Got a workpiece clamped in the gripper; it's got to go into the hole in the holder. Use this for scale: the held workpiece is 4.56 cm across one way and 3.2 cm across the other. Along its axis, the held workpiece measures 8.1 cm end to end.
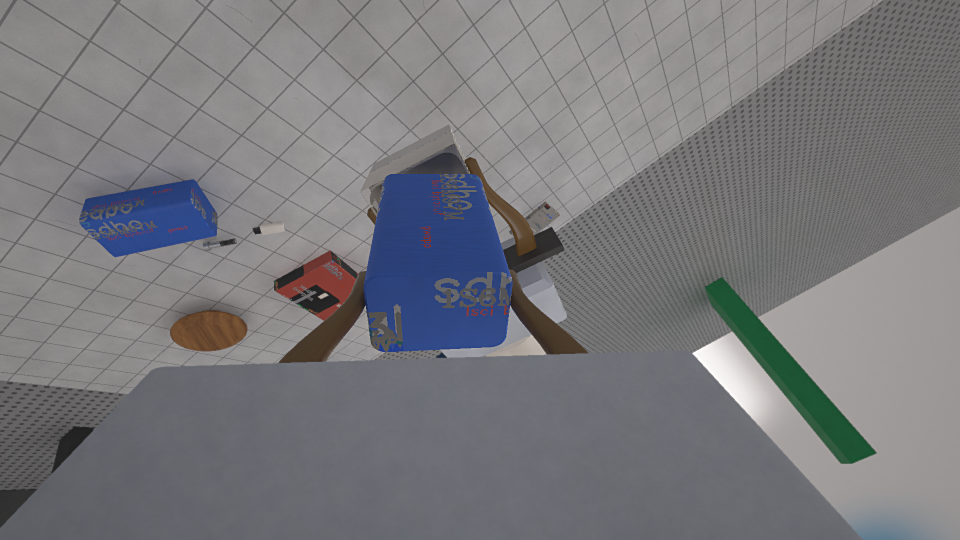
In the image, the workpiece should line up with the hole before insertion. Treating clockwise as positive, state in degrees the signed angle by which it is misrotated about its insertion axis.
+27.5°
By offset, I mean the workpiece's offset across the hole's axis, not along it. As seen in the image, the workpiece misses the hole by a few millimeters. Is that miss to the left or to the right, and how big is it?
To the right, 3.5 mm
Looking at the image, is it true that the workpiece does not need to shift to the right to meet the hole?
Yes
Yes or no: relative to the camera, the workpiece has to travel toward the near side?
No
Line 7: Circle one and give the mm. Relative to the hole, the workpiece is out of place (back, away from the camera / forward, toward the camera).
Forward, toward the camera, 4.1 mm
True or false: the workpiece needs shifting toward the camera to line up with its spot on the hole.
False
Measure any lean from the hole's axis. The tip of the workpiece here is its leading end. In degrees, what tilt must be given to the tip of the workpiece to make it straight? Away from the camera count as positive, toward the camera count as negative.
+7.1°
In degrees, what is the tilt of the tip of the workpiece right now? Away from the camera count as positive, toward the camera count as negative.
-7.1°
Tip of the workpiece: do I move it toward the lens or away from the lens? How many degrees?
Away from the lens, 7.1°
